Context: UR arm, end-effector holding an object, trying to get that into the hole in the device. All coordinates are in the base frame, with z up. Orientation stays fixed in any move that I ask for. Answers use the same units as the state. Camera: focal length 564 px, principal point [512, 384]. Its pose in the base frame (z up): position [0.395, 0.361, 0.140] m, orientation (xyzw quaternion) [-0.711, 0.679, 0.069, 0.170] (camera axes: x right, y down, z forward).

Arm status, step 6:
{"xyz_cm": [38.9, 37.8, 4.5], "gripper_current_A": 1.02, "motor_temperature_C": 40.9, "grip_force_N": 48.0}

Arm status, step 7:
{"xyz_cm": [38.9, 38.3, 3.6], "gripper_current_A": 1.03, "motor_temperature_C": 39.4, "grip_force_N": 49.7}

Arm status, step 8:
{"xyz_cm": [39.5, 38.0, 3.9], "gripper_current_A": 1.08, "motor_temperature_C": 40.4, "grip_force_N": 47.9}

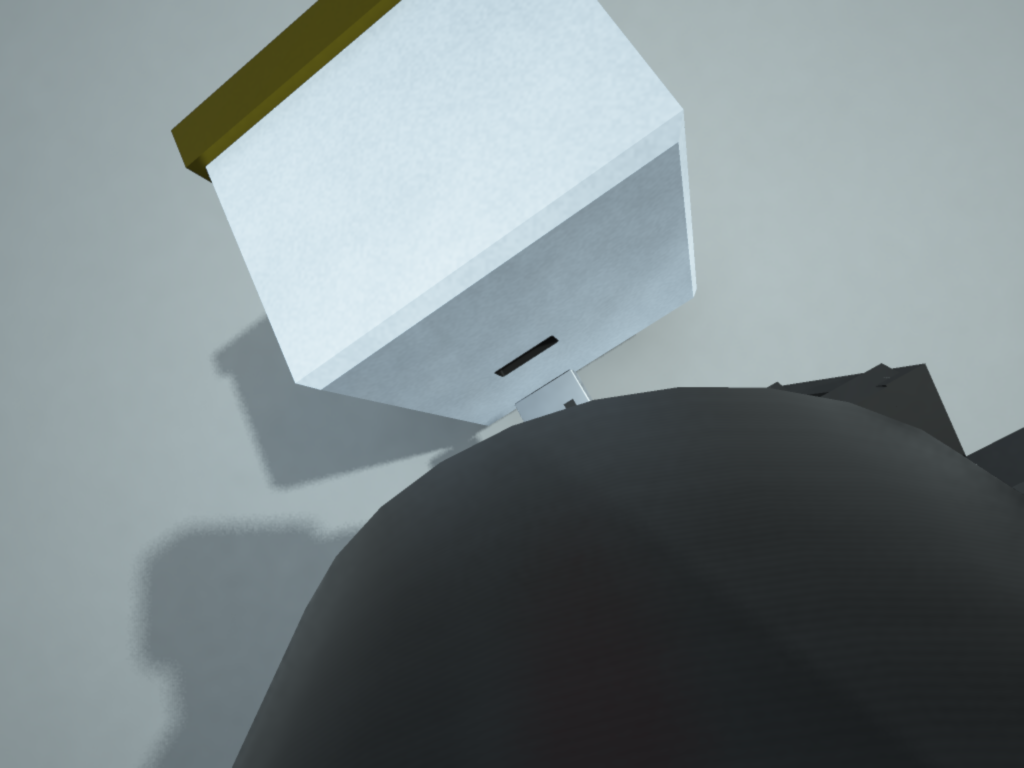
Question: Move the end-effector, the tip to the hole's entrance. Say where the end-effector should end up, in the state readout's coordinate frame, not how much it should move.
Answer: [40.1, 38.4, 3.9]
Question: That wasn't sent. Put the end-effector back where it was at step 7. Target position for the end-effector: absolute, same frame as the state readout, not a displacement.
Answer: [38.9, 38.3, 3.6]
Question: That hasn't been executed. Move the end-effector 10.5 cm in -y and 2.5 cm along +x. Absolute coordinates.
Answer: [42.0, 27.5, 3.9]
